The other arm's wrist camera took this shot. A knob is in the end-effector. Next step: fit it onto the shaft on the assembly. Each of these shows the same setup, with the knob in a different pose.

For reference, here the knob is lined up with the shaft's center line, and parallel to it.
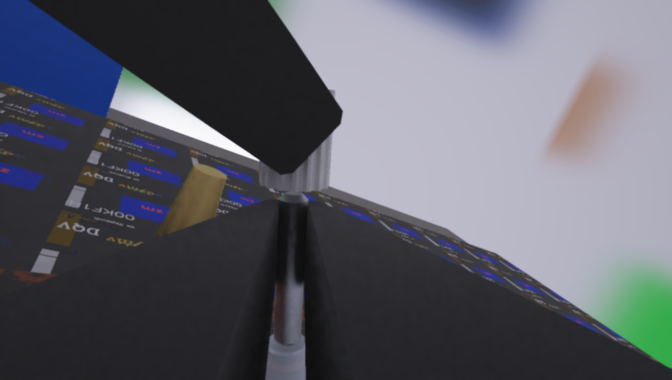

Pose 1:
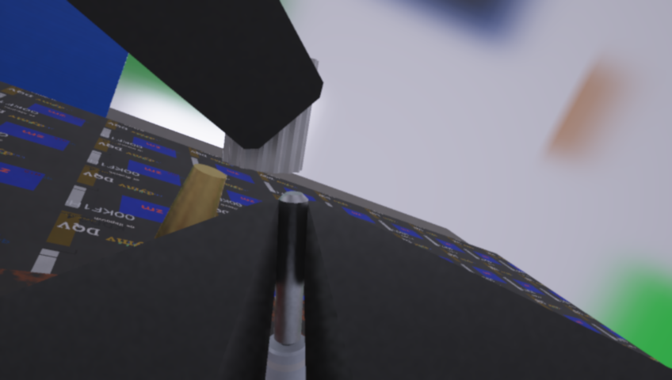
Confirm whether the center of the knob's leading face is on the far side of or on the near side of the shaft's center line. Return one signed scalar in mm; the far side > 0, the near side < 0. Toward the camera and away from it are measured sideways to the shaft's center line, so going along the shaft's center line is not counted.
-10.1
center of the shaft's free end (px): (293, 193)

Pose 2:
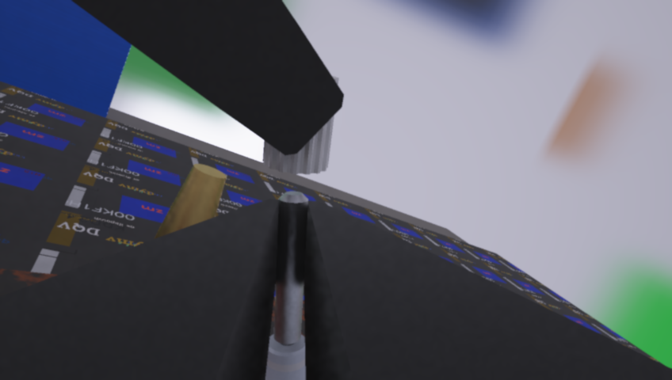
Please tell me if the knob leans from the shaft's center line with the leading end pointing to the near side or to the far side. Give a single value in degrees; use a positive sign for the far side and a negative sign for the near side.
7
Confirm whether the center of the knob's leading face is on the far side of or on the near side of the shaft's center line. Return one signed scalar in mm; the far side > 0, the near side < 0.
7.2
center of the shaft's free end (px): (293, 193)

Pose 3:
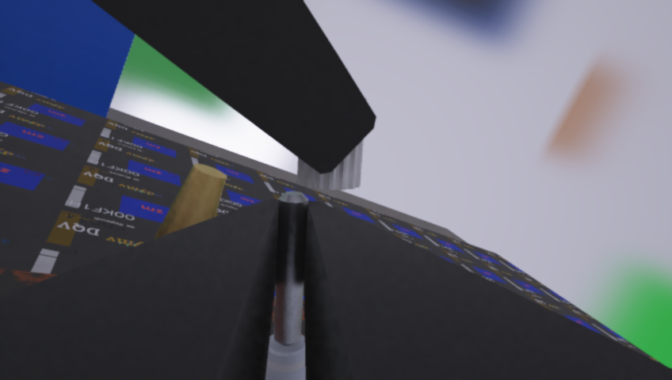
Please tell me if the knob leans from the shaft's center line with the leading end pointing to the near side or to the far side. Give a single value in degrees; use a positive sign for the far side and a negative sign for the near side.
-2
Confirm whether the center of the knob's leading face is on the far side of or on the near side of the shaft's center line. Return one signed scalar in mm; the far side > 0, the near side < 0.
8.5
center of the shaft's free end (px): (293, 193)

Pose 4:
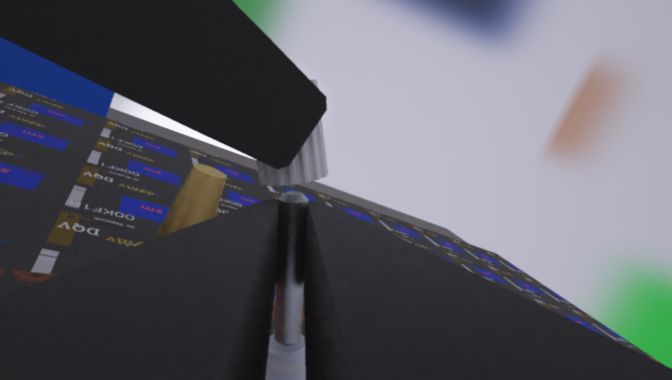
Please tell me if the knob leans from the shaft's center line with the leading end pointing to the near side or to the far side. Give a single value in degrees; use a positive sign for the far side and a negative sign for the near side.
-2
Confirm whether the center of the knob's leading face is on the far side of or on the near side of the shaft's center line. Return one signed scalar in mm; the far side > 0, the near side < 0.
1.7
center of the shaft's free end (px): (293, 193)

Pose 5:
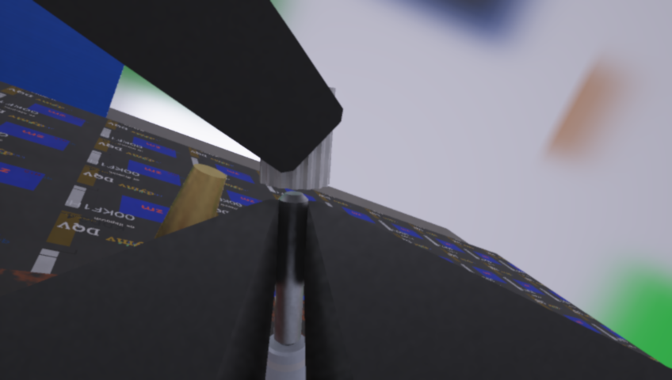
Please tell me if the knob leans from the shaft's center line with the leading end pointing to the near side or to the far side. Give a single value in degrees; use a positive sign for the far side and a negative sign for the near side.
0
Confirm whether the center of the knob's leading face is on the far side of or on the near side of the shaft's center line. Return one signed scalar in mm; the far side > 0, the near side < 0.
0.0
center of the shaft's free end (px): (293, 193)

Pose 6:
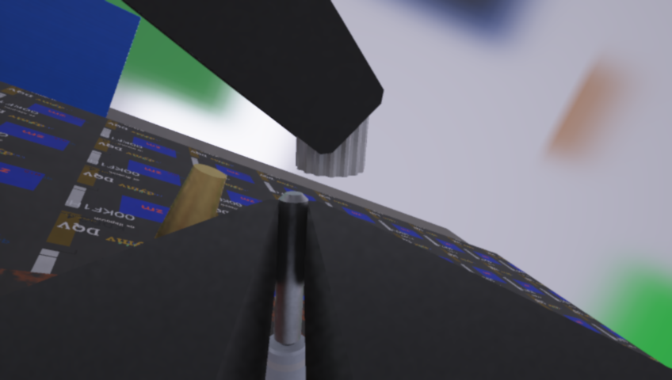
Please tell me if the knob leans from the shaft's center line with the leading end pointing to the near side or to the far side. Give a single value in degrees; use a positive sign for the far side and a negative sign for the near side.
7
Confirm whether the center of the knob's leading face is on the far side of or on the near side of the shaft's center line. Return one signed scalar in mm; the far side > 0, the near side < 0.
1.3
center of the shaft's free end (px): (293, 193)
